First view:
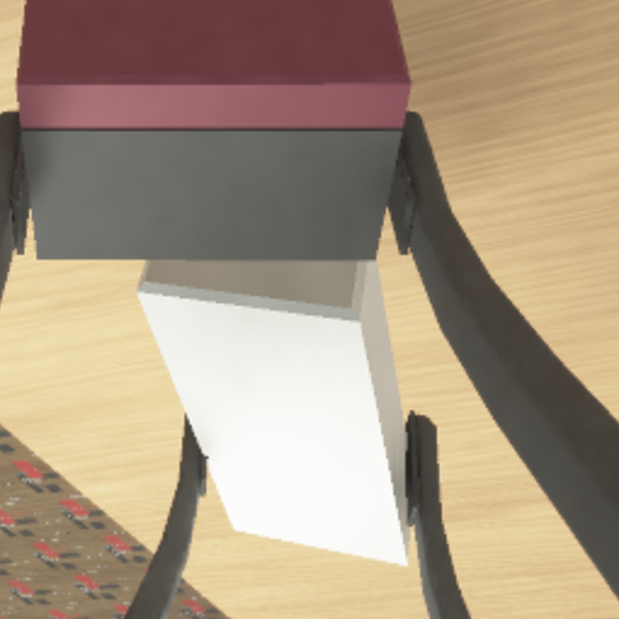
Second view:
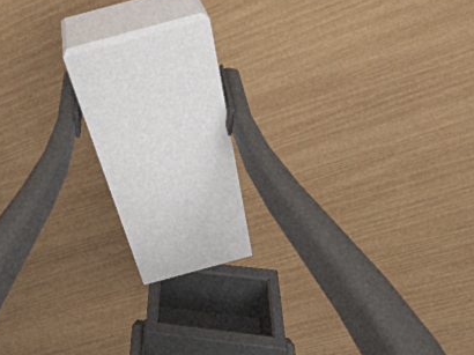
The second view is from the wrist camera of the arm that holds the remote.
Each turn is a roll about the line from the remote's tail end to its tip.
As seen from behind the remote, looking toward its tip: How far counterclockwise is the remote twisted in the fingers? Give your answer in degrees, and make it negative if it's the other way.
+7.4
